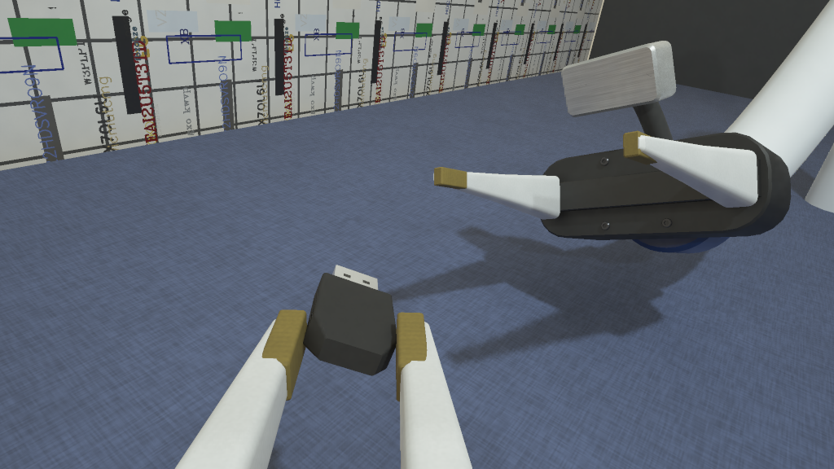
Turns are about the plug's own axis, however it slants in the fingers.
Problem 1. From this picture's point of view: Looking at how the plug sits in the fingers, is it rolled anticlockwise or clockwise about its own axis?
clockwise

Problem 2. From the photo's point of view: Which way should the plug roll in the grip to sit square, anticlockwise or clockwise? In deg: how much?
19.7° anticlockwise

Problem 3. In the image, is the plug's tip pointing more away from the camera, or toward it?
away

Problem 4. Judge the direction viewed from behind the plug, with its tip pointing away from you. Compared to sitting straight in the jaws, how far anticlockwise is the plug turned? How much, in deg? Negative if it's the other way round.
-19.7
